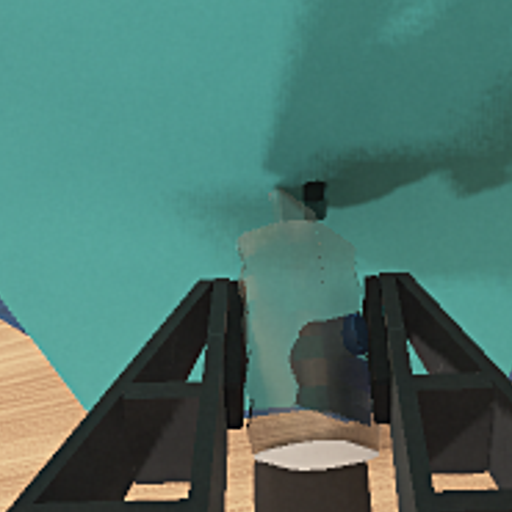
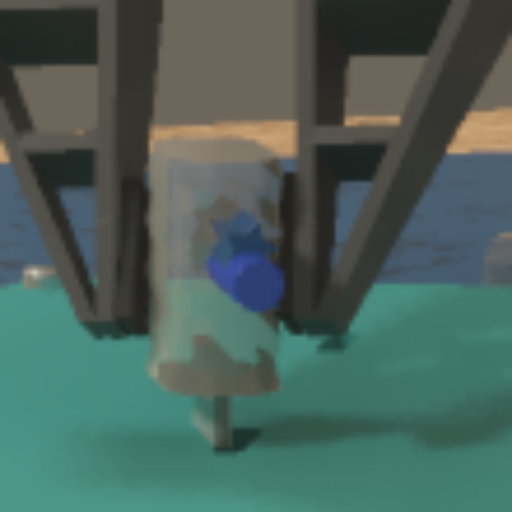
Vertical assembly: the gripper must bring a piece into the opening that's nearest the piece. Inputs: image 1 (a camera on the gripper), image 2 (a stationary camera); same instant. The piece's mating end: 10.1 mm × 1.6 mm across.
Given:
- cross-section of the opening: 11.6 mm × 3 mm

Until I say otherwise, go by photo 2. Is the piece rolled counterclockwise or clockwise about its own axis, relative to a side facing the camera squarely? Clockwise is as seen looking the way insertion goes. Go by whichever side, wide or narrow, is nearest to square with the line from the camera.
counterclockwise
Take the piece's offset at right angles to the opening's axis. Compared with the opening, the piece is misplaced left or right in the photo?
Left
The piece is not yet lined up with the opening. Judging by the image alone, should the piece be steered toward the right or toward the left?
Toward the right
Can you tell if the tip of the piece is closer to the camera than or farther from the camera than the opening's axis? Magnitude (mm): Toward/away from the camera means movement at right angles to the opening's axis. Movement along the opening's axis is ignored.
1 mm farther
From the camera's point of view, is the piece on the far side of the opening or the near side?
The far side
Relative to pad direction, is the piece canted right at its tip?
no
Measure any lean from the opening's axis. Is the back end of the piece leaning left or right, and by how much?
Right, 2°
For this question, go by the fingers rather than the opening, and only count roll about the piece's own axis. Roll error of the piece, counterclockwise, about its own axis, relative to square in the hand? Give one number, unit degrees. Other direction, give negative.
26
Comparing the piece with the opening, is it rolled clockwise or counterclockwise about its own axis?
counterclockwise
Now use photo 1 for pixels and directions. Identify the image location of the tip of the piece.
(293, 202)
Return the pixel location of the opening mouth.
(315, 201)
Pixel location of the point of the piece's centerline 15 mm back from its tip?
(306, 333)
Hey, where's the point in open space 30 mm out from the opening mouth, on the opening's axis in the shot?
(337, 487)
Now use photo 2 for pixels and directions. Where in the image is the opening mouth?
(237, 440)
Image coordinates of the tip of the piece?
(211, 434)
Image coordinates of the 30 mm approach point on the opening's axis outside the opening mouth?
(232, 119)
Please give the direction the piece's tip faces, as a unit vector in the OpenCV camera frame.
[0.00, 0.98, 0.21]
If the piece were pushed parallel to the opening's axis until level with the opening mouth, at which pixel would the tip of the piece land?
(211, 437)
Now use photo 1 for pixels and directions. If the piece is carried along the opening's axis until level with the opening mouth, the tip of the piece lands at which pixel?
(293, 200)
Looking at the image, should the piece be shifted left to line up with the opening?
No
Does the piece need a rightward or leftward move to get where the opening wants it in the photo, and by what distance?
Rightward, 3 mm
